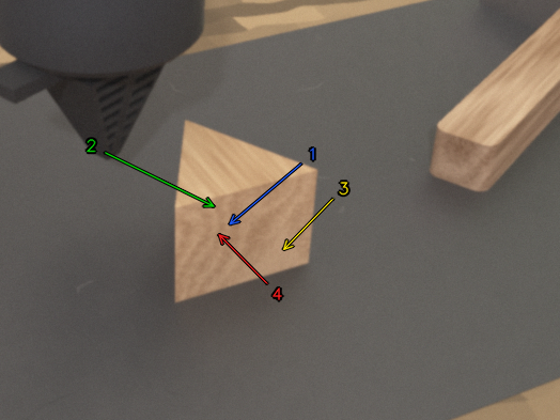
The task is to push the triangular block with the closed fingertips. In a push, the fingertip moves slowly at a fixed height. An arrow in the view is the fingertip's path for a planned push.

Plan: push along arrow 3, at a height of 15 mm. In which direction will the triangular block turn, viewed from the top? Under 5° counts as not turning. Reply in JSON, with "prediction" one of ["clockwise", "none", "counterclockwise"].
{"prediction": "clockwise"}
